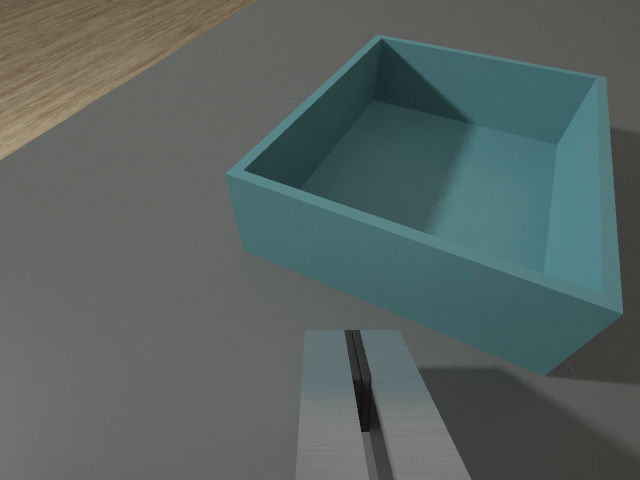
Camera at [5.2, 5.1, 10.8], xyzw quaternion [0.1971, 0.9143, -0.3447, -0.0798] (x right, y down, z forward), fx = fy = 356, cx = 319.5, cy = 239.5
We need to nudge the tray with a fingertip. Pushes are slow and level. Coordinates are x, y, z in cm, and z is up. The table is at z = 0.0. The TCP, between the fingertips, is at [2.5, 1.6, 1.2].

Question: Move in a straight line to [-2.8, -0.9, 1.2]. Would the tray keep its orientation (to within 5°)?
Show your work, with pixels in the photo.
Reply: The push goes from [351, 352] to [447, 234].
In the photo, it goes mostly up.
The center of mass is at [433, 169].
The push's line passes right of the center of mass.
Pushing up, right of the center of mass, turns it counterclockwise.
Answer: No
